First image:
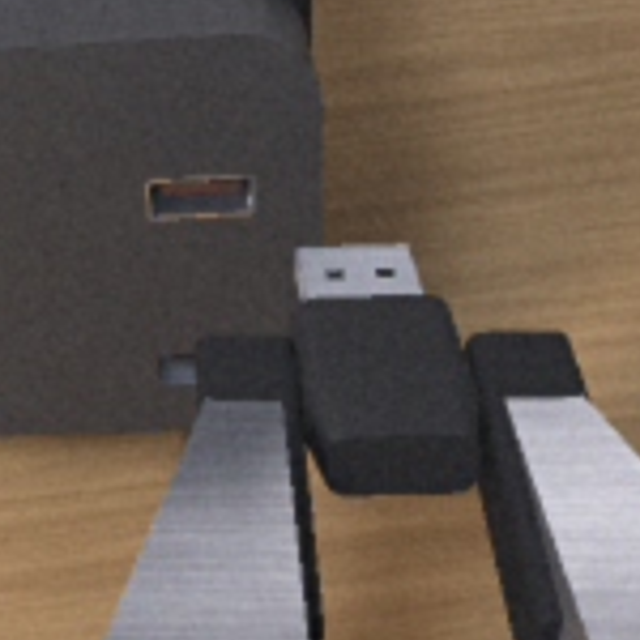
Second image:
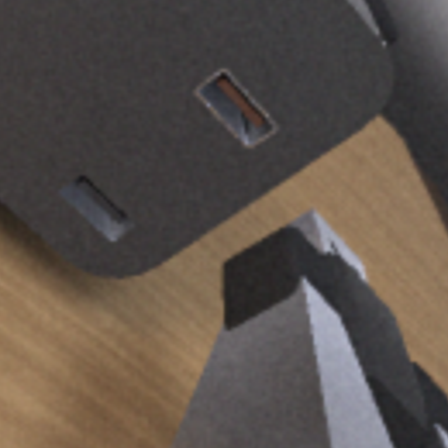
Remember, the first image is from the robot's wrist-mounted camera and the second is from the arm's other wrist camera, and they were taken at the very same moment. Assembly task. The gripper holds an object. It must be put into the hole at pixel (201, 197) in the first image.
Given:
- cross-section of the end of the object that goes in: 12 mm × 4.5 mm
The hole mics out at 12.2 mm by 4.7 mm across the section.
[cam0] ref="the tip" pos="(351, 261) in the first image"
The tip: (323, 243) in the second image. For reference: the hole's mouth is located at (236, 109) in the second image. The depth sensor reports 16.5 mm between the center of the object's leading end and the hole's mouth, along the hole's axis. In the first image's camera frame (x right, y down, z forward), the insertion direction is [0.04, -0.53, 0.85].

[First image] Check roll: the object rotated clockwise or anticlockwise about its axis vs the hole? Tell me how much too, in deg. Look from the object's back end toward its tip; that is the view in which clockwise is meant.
Clockwise, 1.1°

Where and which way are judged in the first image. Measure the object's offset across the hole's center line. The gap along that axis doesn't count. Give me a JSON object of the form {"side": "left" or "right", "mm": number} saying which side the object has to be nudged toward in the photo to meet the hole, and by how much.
{"side": "left", "mm": 15.7}

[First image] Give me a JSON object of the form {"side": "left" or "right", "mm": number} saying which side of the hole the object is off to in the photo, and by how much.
{"side": "right", "mm": 15.7}

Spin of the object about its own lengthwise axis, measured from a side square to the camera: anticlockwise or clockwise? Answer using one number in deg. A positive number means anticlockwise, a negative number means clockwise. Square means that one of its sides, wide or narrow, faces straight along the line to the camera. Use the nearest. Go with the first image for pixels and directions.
-13.4
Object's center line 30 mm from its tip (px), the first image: (396, 441)
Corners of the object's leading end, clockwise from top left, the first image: (297, 246), (408, 242), (406, 276), (296, 280)
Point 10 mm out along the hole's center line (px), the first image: (205, 242)
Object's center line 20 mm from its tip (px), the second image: (351, 340)
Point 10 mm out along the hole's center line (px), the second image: (244, 147)
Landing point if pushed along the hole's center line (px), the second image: (305, 176)
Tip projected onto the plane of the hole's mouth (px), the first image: (333, 184)

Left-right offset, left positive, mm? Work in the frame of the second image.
-7.1 mm

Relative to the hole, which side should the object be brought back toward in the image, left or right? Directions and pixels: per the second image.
Left
